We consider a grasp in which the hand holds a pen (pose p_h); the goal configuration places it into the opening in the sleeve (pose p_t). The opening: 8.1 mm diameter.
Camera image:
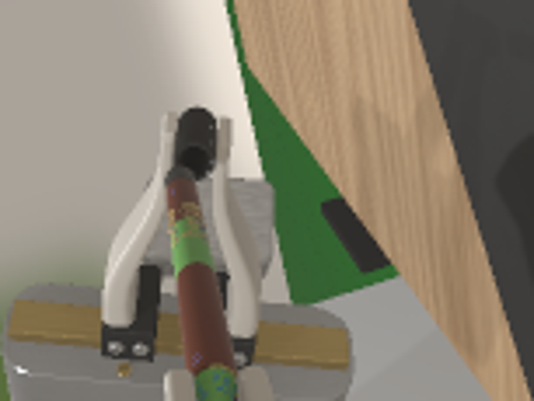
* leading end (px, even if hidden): (179, 179)
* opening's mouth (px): (194, 161)
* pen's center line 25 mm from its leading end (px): (185, 212)
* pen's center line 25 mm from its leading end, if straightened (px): (173, 227)
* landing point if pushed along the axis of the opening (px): (182, 157)
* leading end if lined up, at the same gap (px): (192, 184)
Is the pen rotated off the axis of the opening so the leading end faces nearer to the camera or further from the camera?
further
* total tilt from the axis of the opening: 9.3 degrees
